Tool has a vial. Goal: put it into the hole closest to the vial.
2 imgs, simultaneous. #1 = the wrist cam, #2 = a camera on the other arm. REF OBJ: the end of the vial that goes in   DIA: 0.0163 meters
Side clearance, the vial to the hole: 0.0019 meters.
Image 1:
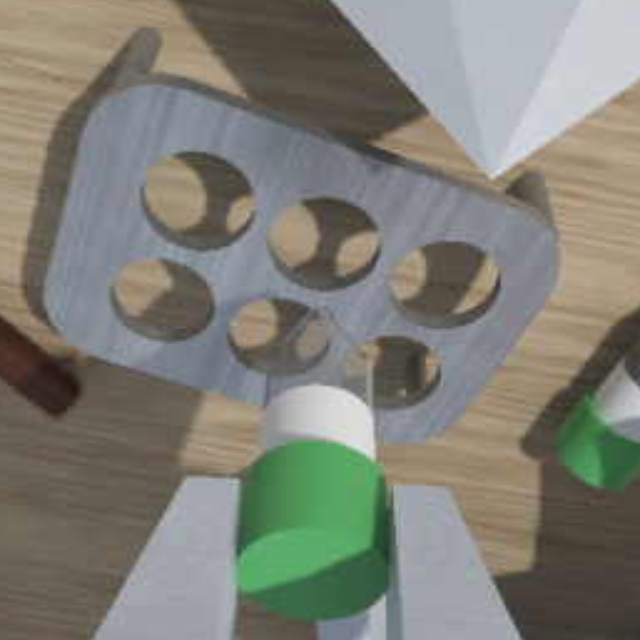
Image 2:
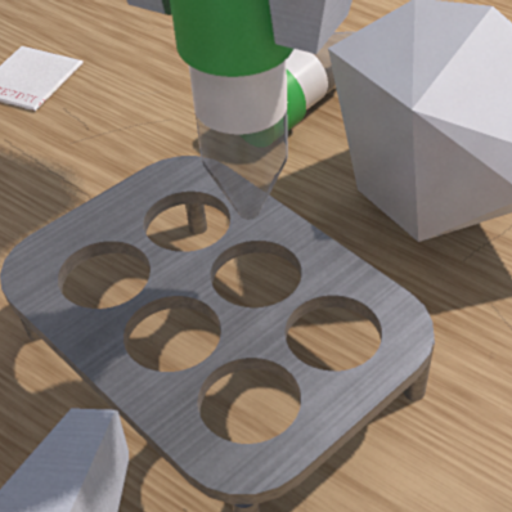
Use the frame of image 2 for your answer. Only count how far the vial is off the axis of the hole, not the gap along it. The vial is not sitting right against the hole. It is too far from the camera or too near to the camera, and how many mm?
Too near to the camera, by 0.7 mm.
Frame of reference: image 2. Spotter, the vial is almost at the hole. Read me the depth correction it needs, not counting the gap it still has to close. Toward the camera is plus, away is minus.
-0.7 mm
